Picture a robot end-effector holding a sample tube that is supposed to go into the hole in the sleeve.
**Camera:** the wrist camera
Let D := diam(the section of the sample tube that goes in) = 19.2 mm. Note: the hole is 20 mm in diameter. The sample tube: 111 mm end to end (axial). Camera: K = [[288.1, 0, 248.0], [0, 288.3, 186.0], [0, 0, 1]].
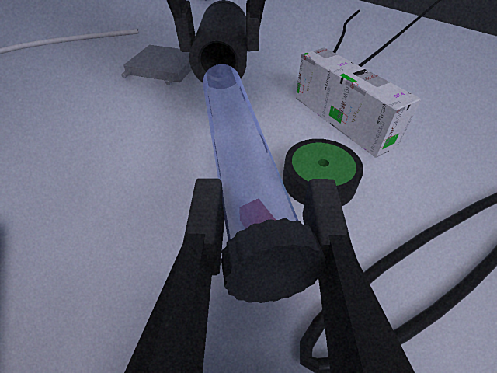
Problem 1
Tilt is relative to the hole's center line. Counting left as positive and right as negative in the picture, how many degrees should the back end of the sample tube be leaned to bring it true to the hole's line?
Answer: 10°
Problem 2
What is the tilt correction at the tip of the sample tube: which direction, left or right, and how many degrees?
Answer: Right, 10°
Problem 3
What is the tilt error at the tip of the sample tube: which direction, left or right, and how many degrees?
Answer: Left, 10°
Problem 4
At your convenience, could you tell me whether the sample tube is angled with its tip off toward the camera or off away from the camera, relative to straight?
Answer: Away
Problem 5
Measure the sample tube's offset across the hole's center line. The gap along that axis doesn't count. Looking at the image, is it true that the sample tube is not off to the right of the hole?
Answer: No
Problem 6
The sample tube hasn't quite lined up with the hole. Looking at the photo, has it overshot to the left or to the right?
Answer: It has overshot to the right.
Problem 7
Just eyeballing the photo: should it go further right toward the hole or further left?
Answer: It should go further left.
